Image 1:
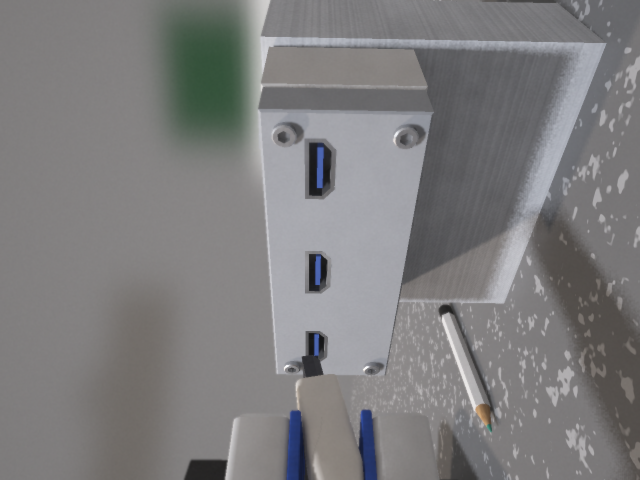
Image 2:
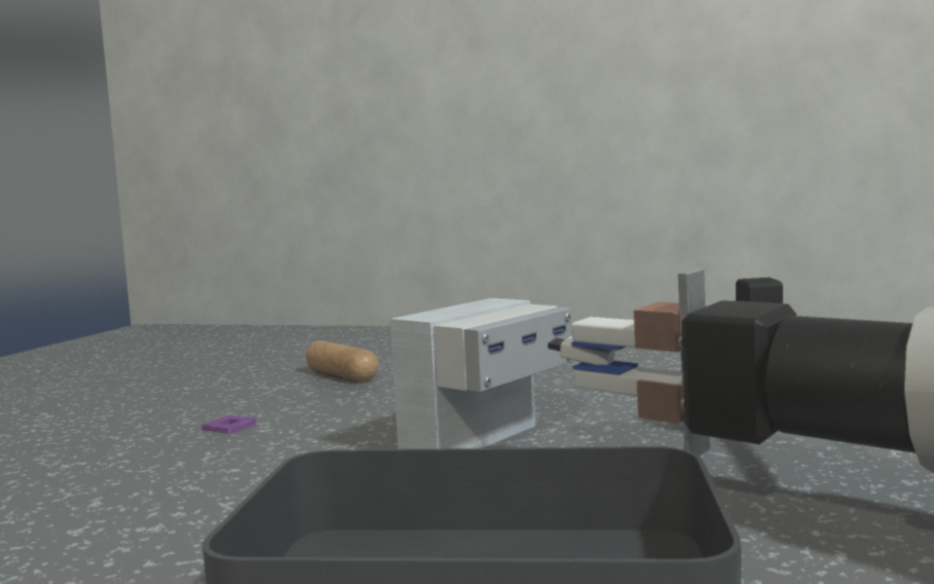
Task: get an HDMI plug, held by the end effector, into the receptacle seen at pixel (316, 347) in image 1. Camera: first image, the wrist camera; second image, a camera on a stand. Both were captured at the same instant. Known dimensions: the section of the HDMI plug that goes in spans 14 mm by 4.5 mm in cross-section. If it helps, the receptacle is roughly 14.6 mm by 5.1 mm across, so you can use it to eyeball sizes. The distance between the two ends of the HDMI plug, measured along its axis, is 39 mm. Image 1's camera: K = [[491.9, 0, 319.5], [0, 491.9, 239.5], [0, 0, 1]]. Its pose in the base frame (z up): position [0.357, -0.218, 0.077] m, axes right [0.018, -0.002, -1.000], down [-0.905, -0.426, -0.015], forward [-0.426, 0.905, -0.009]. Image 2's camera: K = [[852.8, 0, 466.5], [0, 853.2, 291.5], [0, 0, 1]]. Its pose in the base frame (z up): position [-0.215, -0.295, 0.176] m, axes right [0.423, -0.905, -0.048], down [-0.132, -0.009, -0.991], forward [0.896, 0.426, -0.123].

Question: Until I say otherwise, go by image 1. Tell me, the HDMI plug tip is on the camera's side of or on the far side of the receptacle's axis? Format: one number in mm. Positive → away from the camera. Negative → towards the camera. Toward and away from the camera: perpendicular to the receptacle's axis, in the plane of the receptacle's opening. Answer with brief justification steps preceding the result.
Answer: Image 1: tip at (311, 375), receptacle at (316, 347)
Image 2: tip at (551, 343), receptacle at (496, 348)
Let g be the gap along the axis, d the offset away from image 1's camera, and s the offset to the right in image 1
s ≈ -1.2 mm
In image 1 it looks 7.1 mm out along the axis: 0.8 g + 0.6 d = 7.1
In image 2 it looks 33.4 mm out along the axis: 0.78 g - 0.61 d + 0.15 s = 33.4
Solving: g = 25.6 mm, d = -22.3 mm
Answer: -22.3
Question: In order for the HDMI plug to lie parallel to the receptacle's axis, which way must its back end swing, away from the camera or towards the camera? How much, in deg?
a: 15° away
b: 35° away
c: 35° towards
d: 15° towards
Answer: a
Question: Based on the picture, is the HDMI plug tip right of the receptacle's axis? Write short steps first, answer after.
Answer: Tip at (311, 375), receptacle at (316, 347)
Gap along the axis ≈ 25.5 mm
Pushed straight in, it lands at (313, 300)
Its miss has a component of 3.9 px left
Scale that way ≈ 3.24 px/mm
Offset = 3.9 / 3.24 = 1.2 mm
Answer: no
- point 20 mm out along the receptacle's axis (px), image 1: (315, 403)
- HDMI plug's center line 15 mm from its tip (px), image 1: (322, 421)
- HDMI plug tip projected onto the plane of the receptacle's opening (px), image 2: (518, 340)
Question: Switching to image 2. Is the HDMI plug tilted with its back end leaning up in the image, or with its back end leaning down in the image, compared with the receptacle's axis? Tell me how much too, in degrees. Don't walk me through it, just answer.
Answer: 6° down
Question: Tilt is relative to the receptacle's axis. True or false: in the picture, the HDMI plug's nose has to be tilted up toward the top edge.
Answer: False
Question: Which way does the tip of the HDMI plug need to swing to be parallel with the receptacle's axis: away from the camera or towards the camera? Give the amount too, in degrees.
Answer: 16° away
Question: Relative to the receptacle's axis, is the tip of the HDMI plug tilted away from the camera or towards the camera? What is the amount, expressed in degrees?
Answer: 16° towards
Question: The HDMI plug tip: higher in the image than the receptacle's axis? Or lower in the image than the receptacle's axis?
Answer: higher
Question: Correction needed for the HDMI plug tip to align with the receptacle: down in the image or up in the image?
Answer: down
